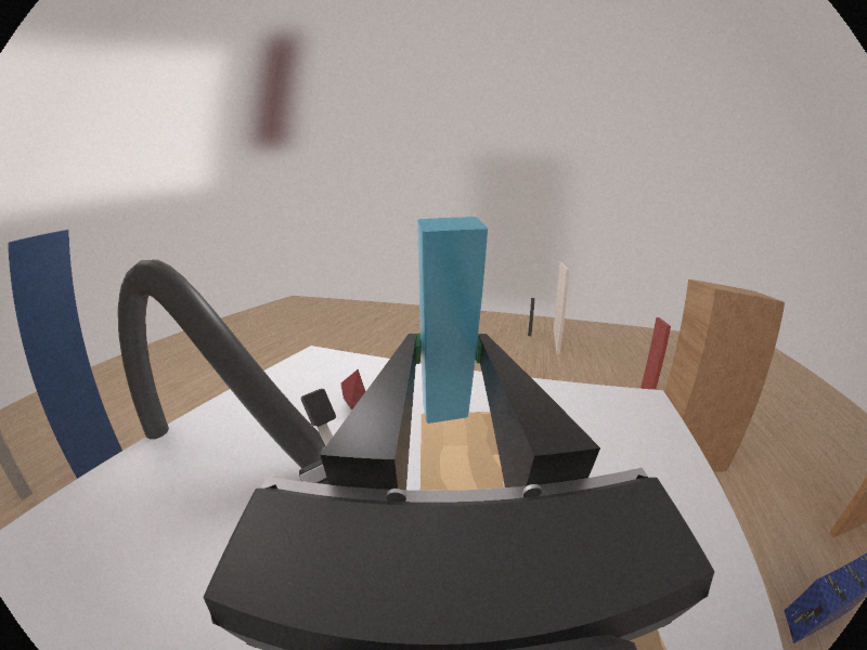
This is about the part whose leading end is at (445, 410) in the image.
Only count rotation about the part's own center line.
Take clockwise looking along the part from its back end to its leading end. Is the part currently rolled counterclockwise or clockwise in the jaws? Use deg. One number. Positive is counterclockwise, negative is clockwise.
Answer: 10.2

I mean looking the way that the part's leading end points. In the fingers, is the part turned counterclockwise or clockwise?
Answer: counterclockwise

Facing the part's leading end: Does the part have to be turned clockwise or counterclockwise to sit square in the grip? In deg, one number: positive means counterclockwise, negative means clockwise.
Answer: 10.2
